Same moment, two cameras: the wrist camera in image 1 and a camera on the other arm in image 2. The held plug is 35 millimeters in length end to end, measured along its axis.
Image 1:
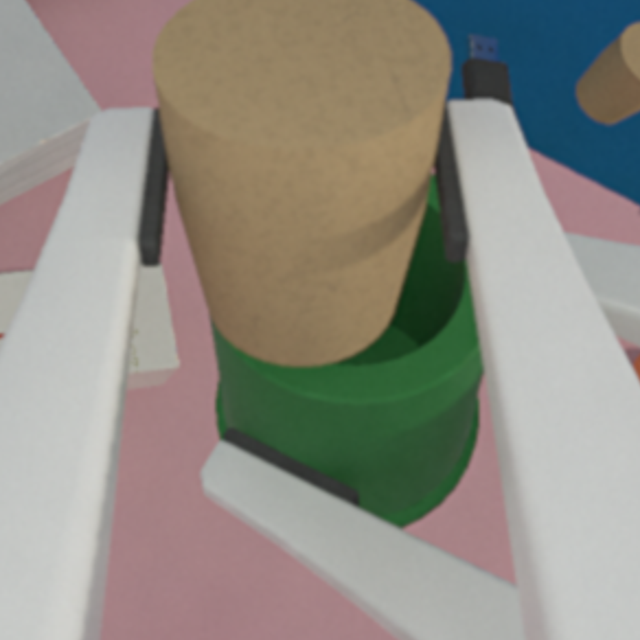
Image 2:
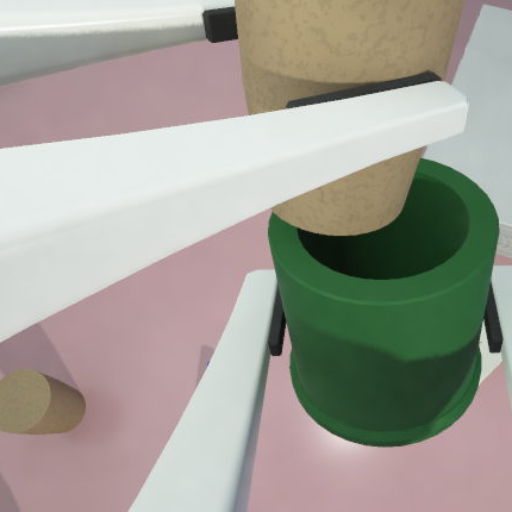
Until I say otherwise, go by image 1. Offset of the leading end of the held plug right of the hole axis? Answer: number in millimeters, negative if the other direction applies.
-6.5
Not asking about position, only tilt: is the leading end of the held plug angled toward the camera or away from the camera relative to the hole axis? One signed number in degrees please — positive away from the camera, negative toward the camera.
-8
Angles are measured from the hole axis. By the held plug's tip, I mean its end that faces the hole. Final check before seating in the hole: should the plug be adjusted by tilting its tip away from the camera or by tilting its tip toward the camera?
It should be adjusted by tilting its tip 8° away from the camera.
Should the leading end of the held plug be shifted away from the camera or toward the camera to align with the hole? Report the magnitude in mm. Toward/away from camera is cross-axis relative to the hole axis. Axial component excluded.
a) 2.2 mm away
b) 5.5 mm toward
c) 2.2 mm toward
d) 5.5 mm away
d
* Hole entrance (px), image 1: (352,265)
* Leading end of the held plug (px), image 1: (300,287)
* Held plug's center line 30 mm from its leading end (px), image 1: (300,94)
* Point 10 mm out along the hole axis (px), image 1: (354,218)
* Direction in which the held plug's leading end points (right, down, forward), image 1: [0.02, 0.75, 0.66]
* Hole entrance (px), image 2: (382,218)
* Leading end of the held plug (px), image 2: (334,191)
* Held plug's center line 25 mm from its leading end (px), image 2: (346,33)
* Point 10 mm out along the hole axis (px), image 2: (381,166)
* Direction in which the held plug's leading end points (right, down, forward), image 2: [-0.10, 0.71, 0.70]
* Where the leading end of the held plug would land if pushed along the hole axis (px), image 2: (336,206)
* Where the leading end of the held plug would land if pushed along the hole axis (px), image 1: (300,301)
